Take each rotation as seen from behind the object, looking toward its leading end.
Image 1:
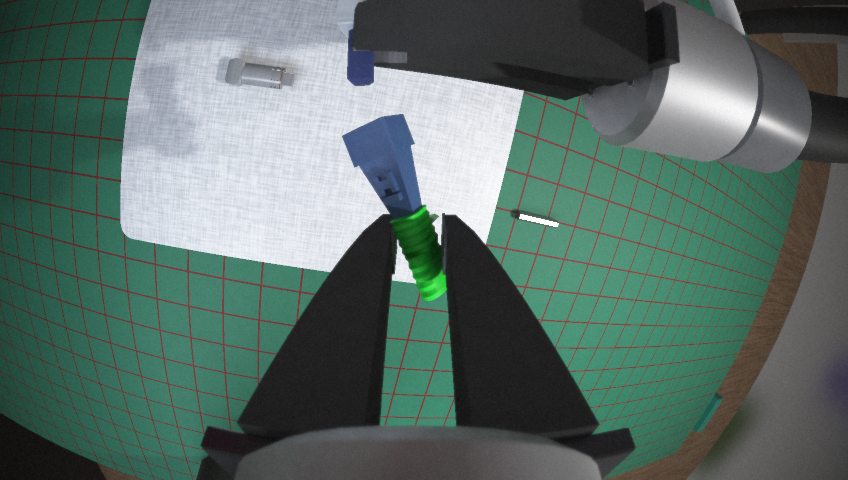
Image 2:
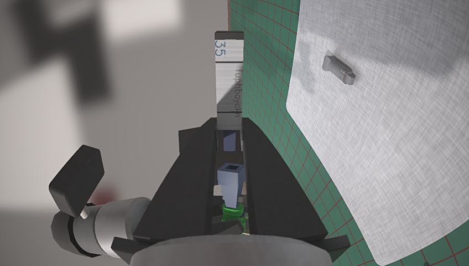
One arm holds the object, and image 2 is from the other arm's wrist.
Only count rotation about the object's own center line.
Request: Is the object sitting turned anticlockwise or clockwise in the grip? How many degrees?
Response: anticlockwise, 23 degrees
